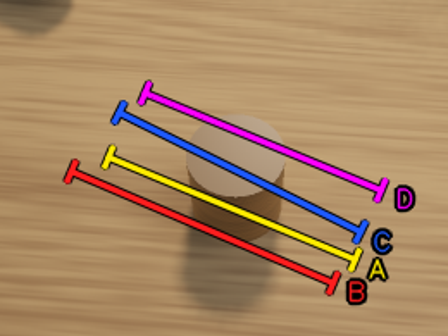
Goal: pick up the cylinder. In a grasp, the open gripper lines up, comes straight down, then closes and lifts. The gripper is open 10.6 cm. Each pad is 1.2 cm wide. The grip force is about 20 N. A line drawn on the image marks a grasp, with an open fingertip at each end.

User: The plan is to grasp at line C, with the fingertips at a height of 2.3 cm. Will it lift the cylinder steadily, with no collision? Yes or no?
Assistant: Yes
